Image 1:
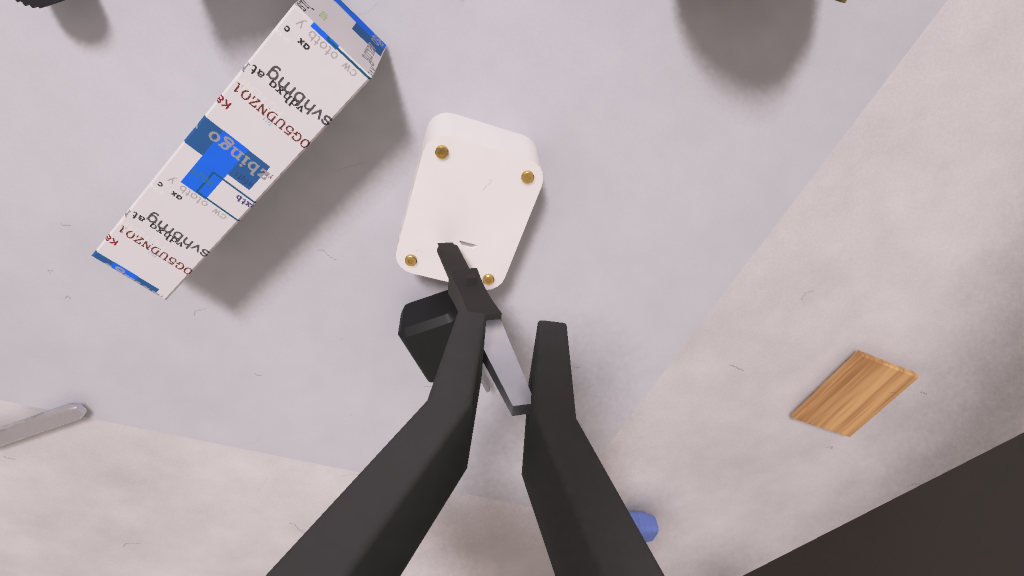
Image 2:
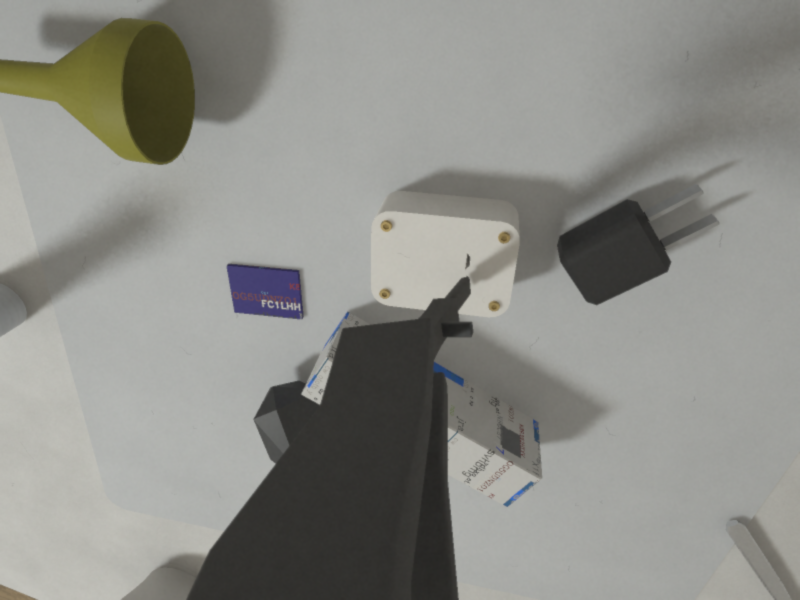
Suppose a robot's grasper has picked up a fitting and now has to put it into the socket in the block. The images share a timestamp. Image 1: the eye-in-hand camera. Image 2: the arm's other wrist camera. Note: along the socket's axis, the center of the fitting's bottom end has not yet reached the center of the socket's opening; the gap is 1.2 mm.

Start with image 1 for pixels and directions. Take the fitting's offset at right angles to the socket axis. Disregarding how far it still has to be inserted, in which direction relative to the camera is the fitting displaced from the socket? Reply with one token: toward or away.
toward
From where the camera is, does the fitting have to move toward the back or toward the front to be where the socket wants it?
back
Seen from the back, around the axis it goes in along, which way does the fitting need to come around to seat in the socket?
Clockwise
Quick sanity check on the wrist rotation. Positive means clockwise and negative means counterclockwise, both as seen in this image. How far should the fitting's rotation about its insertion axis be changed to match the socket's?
14°
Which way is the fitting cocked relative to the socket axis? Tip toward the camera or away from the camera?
Away
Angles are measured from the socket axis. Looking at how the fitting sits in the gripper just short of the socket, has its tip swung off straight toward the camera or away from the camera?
Its tip has swung 10° away from the camera.
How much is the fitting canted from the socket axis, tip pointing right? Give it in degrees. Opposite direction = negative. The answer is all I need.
-12
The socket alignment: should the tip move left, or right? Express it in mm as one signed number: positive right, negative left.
7.7
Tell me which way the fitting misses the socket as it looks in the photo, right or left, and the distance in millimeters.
Left, 7.7 millimeters
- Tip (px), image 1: [445, 243]
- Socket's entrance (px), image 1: [467, 244]
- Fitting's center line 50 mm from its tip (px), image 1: [478, 315]
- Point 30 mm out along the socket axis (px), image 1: [467, 297]
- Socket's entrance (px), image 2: [468, 261]
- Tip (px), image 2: [469, 282]
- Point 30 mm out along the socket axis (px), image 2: [462, 305]
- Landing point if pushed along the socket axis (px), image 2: [469, 280]
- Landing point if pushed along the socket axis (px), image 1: [445, 242]
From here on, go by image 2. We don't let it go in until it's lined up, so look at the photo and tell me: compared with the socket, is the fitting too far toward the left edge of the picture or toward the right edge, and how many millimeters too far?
Toward the right edge, 1.1 mm
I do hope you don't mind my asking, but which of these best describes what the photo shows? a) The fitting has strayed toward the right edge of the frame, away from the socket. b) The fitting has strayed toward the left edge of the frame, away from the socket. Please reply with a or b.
a
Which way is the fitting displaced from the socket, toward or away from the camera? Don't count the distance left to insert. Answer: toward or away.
away
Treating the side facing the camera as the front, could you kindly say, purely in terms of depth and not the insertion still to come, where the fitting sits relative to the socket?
Behind it
